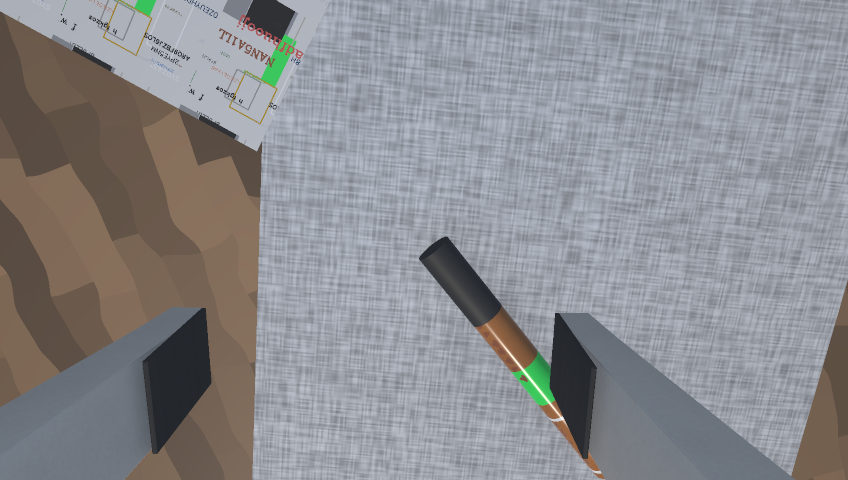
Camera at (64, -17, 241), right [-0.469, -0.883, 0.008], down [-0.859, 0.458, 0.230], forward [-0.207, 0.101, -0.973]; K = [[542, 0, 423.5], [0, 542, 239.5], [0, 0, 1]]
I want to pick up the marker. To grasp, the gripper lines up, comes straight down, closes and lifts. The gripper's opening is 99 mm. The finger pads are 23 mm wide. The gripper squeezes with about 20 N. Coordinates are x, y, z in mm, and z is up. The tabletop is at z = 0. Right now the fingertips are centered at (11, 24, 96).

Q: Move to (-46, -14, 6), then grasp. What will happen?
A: It's held firmly, and lifts cleanly.
